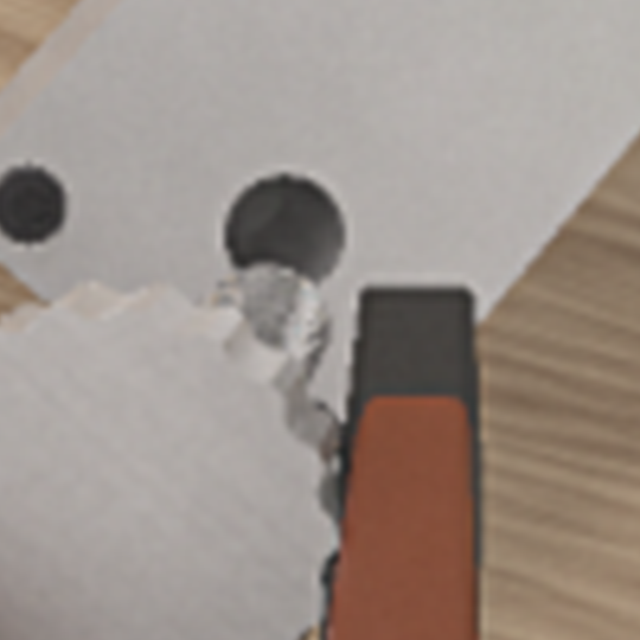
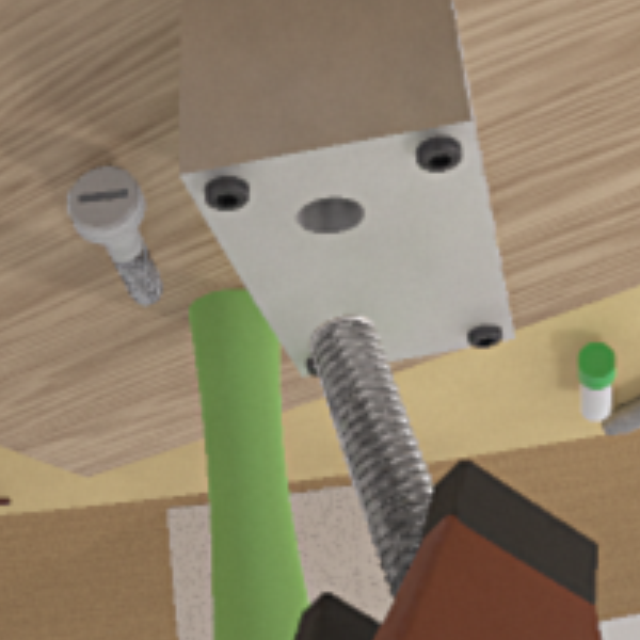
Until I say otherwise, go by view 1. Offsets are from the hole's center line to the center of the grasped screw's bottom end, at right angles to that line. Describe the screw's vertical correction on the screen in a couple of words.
Move it up

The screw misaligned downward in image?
Yes

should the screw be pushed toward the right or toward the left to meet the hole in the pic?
toward the right

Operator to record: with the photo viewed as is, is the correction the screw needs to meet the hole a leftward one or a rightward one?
Rightward

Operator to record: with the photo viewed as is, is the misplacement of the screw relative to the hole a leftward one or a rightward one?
Leftward

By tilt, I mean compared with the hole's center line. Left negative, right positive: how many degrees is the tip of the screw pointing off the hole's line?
15°
